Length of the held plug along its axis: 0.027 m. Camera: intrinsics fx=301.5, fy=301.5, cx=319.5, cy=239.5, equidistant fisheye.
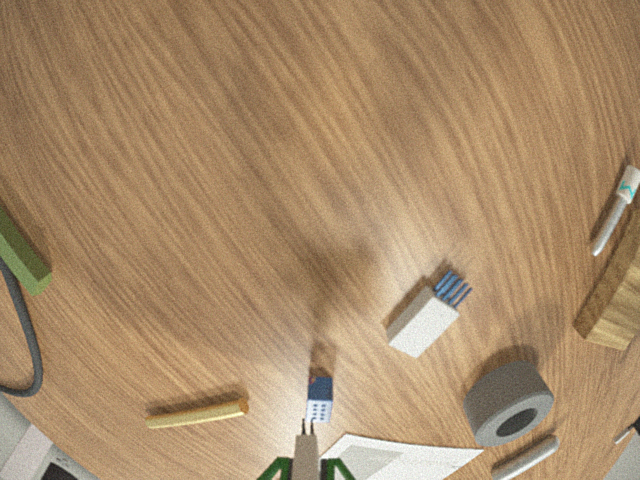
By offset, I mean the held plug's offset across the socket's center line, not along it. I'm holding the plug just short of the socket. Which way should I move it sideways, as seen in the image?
Right.
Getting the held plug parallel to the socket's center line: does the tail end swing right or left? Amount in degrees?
left, 1°
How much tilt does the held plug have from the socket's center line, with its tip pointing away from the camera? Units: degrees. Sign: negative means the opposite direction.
7
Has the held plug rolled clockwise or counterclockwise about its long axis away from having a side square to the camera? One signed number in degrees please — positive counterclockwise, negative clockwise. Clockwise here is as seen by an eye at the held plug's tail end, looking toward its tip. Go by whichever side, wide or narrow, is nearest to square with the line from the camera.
6
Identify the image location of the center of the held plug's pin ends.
(308, 426)
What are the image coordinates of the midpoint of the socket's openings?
(318, 412)
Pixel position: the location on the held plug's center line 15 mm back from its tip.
(307, 464)
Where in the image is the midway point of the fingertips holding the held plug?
(309, 460)
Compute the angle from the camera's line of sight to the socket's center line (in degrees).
55°
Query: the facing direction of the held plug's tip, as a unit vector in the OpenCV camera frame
[0.00, -0.27, 0.96]
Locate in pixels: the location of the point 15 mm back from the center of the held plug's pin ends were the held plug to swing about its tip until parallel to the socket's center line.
(306, 467)
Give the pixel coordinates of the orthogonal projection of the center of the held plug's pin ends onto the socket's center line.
(318, 426)
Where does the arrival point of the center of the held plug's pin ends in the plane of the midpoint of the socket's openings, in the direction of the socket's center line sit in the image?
(309, 411)
